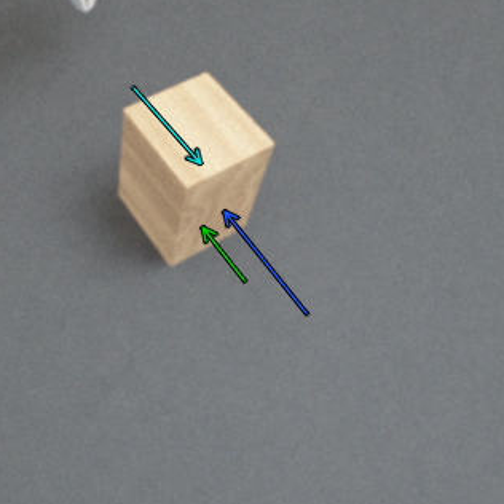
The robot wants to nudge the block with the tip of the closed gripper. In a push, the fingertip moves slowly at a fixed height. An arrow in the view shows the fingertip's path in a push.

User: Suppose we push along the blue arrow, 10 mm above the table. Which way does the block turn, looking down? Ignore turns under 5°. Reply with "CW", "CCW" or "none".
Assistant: CCW
